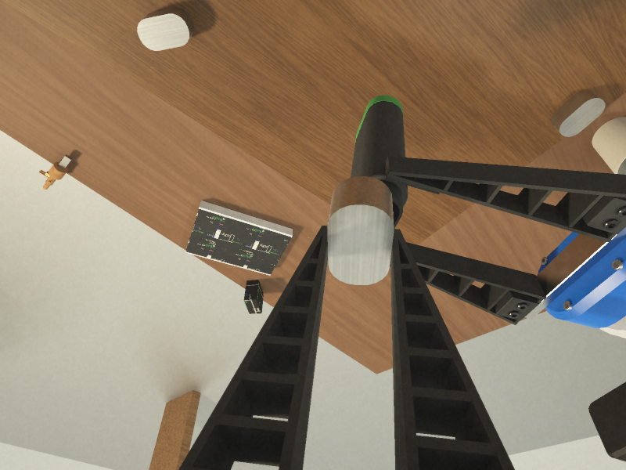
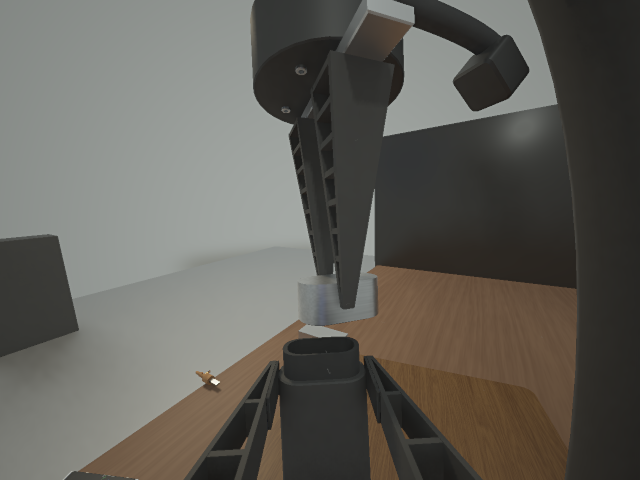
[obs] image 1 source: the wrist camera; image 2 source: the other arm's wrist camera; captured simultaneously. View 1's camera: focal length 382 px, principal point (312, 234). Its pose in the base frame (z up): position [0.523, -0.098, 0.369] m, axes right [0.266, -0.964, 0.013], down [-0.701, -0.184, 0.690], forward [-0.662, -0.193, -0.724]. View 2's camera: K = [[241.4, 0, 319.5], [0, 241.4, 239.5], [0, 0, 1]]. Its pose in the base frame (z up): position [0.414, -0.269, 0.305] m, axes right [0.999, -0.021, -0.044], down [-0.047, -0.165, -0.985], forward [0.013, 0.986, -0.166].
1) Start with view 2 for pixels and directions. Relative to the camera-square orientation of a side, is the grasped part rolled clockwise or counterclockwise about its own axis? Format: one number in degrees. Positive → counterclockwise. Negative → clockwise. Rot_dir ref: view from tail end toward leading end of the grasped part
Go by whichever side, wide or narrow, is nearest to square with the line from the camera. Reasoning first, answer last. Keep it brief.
Across its leading end, its midline runs from (299, 320) to (374, 308)
Square to the camera, that would run from (298, 314) to (380, 313)
So it's rolled about 23° counterclockwise
So: 23

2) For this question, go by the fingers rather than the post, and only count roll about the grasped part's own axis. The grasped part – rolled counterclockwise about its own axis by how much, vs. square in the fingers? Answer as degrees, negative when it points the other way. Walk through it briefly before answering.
Across its leading end, its midline runs from (299, 320) to (374, 308)
Square in the fingers, that would run from (299, 320) to (374, 308)
So it's rolled about 0°
So: 0

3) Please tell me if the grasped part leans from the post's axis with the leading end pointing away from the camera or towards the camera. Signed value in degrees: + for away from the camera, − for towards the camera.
1

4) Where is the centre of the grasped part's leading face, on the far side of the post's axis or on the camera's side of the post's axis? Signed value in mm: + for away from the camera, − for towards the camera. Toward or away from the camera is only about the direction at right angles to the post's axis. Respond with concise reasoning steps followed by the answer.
View 2: leading end at (339, 314), post at (320, 345)
View 1: leading end at (360, 218), post at (374, 225)
Let g be the gap along the axis, d the offset away from view 2's camera, and s the offset to the right in view 2
s ≈ 10.0 mm
In view 2 it looks 14.6 mm out along the axis: 0.92 g + 0.4 d - 0.02 s = 14.6
In view 1 it looks -5.8 mm across the axis (right is positive): -0.93 d + 0.37 s = -5.8
Solving: g = 11.6 mm, d = 10.2 mm
So: 10.2

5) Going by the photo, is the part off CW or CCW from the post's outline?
It's off 18° CCW.
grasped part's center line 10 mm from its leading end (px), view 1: (360, 233)
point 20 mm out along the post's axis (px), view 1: (372, 254)
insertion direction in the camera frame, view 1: [0.15, -0.65, 0.75]
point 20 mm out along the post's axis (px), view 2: (318, 304)
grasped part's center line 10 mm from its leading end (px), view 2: (338, 295)
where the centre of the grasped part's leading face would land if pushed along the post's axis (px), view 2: (340, 336)
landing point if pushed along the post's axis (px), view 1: (362, 202)
